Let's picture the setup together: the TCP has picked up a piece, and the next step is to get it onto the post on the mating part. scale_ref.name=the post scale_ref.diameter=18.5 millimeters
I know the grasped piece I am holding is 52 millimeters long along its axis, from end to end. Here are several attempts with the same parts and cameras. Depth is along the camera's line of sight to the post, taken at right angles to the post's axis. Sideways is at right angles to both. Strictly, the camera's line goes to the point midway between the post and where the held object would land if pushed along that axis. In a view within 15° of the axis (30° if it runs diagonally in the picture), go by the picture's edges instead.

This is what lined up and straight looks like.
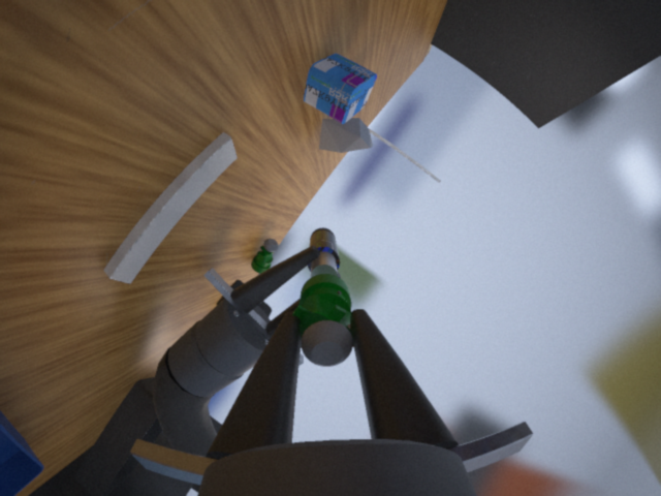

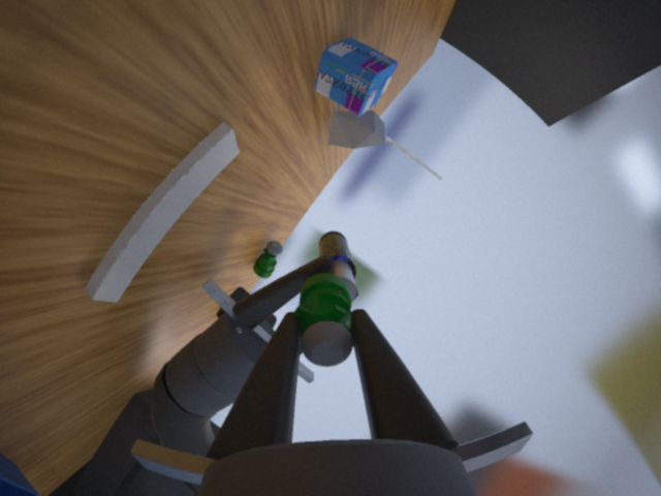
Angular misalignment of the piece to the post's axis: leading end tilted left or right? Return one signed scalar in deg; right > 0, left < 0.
0
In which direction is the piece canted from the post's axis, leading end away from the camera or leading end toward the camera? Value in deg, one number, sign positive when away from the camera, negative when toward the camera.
0
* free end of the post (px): (341, 292)
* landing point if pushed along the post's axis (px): (324, 293)

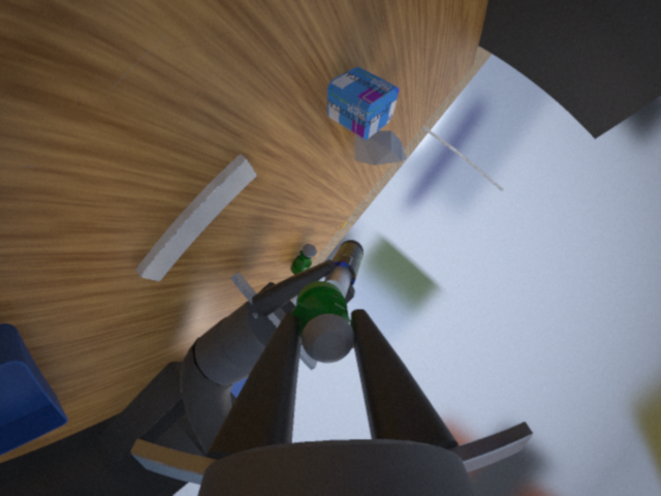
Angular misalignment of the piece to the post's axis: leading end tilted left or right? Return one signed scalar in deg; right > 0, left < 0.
-13
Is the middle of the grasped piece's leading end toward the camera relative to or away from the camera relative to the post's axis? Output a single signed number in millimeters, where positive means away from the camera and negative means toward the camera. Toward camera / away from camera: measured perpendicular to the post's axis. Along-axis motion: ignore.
-6.6
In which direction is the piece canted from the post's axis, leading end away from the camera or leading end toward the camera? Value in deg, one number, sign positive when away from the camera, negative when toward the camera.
16
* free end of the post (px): (332, 292)
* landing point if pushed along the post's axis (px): (331, 282)

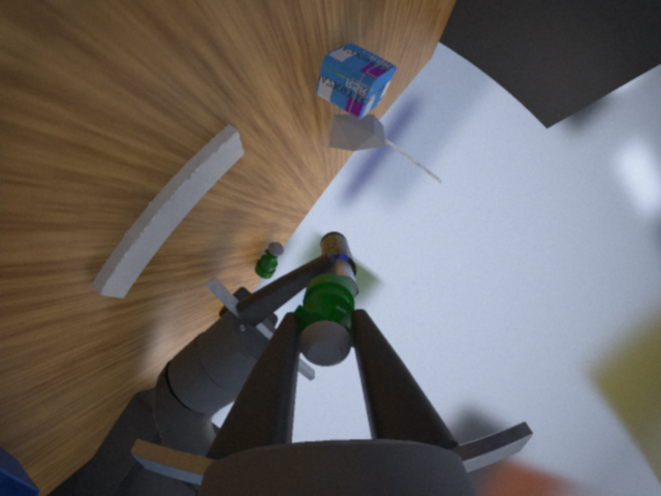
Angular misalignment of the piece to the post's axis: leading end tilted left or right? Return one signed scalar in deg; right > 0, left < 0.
4
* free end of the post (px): (341, 289)
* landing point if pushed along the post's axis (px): (329, 289)
